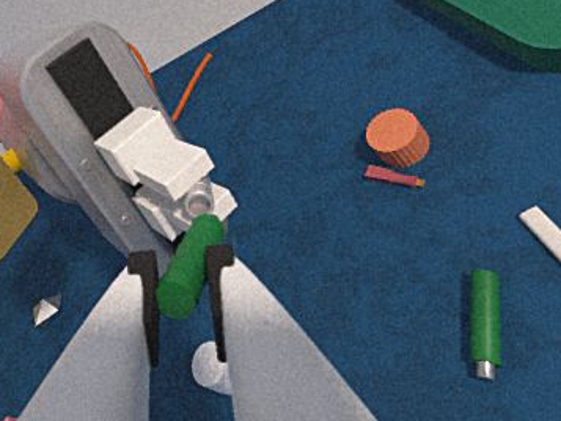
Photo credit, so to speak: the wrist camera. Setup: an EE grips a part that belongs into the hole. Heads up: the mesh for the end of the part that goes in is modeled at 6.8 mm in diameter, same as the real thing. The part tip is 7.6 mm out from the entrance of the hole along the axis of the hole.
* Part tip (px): (211, 222)
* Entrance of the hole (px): (199, 205)
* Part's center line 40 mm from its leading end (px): (180, 287)
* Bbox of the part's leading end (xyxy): [201, 212, 221, 231]
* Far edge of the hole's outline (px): (200, 215)
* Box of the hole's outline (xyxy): [188, 196, 210, 215]
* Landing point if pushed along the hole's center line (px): (209, 210)
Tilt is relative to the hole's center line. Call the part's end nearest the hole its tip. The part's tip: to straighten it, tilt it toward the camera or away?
Toward, by 6.4°.
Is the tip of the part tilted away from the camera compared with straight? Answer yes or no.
yes
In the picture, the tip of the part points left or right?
right
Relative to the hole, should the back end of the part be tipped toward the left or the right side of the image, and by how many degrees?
Toward the right side, 15.7 degrees
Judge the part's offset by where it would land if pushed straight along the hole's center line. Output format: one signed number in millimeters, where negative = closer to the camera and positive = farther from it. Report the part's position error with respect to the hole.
2.5
